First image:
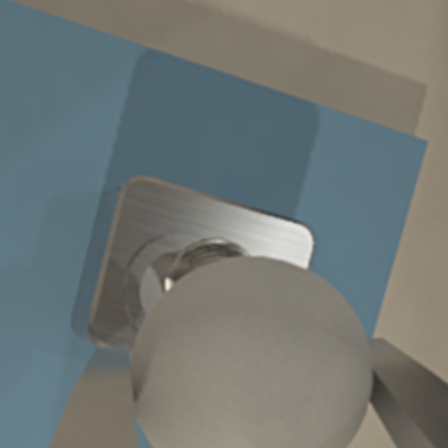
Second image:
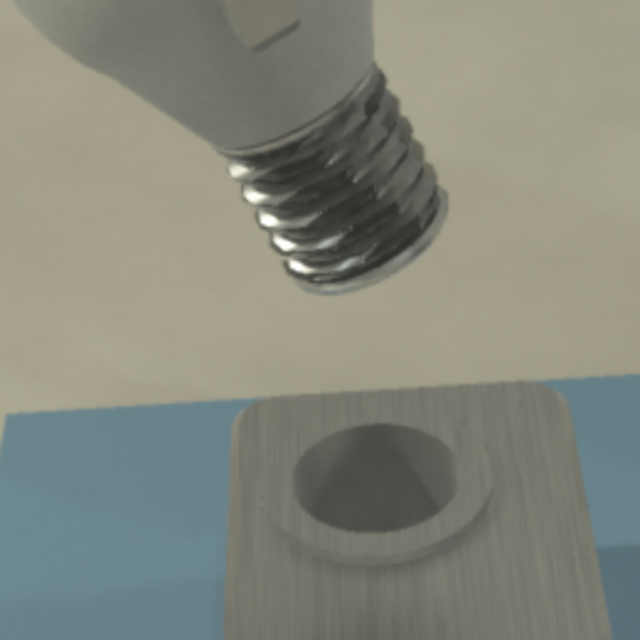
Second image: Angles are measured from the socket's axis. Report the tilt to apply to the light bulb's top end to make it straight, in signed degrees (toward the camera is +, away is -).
+3.9°
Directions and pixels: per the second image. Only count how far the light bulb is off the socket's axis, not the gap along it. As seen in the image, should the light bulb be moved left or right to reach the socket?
Left
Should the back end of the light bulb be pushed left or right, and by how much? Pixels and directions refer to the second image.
Right, 22.5°
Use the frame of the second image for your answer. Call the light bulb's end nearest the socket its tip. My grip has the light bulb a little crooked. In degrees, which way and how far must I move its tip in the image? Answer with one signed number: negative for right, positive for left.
22.5°
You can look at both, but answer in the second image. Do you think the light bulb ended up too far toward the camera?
No
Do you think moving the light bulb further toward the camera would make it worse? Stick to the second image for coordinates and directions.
No
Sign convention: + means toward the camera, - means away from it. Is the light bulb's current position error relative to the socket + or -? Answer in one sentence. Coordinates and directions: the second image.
The error is -.
